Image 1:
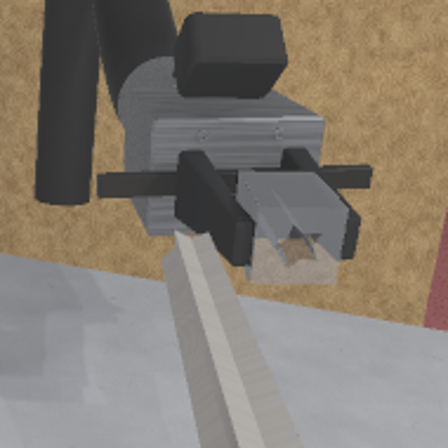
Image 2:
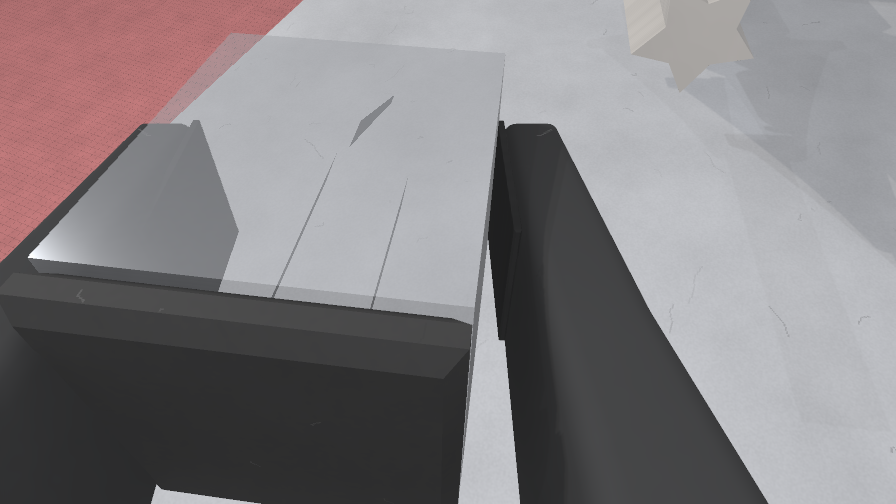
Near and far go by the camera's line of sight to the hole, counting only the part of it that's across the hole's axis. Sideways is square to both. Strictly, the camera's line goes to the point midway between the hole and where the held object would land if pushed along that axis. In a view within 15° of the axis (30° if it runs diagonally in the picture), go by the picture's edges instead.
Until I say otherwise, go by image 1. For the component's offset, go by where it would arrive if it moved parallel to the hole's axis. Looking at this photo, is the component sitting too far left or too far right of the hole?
It's sitting too far left.
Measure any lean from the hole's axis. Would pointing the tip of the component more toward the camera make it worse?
No
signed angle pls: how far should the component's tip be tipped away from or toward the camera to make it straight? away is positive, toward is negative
-4°
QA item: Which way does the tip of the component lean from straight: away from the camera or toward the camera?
The tip leans 4° away from the camera.
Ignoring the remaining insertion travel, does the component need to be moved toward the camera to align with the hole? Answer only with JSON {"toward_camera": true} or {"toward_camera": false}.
{"toward_camera": false}
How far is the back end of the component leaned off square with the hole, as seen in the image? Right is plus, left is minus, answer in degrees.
2°
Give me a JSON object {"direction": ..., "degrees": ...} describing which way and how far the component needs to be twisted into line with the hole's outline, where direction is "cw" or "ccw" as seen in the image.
{"direction": "cw", "degrees": 15}
